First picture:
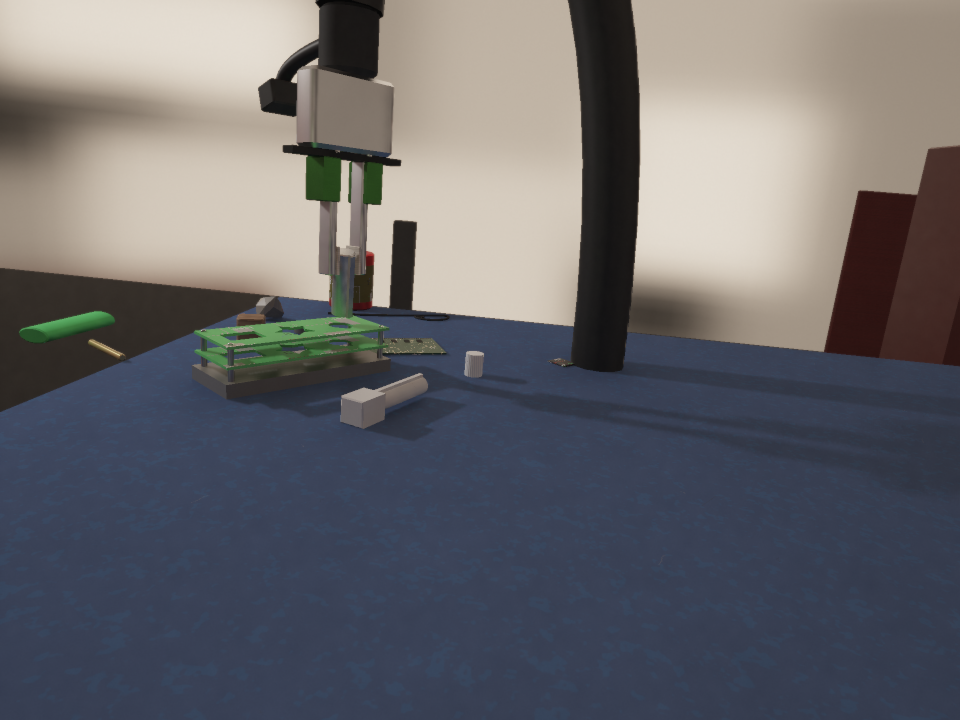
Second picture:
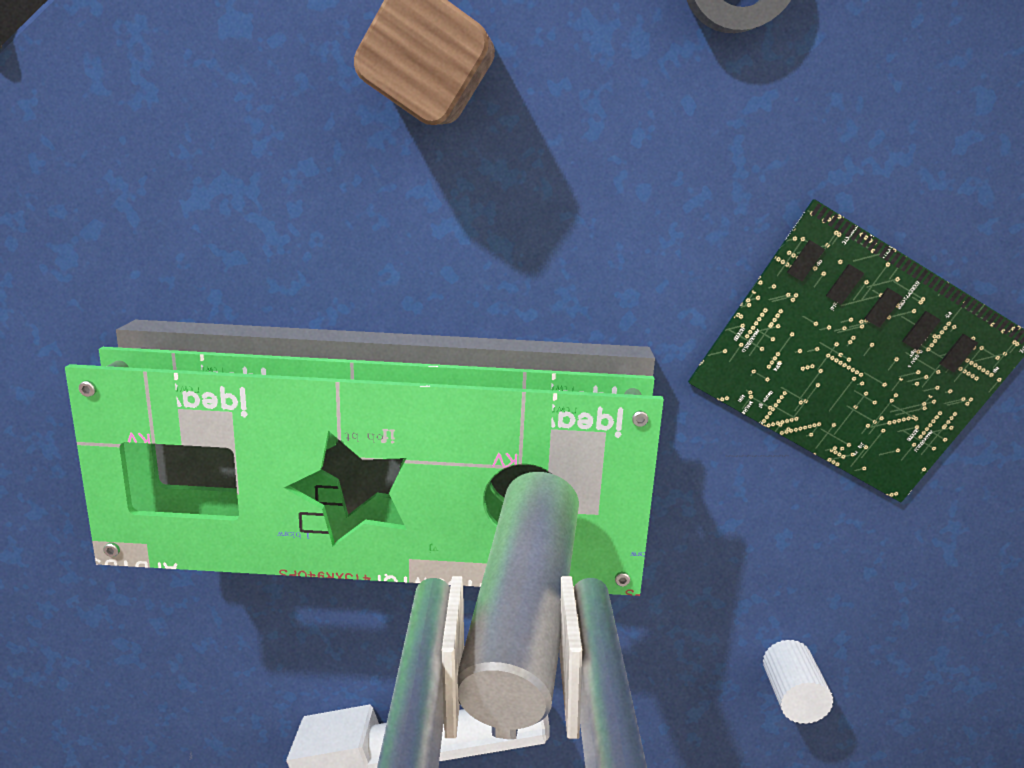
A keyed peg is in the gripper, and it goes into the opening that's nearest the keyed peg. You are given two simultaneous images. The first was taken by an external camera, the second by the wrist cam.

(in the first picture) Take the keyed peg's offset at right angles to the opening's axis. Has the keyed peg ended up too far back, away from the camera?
Yes
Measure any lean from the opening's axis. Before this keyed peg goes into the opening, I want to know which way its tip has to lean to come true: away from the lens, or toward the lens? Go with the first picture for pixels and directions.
Toward the lens
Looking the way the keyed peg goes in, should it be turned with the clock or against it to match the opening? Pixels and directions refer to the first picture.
With it
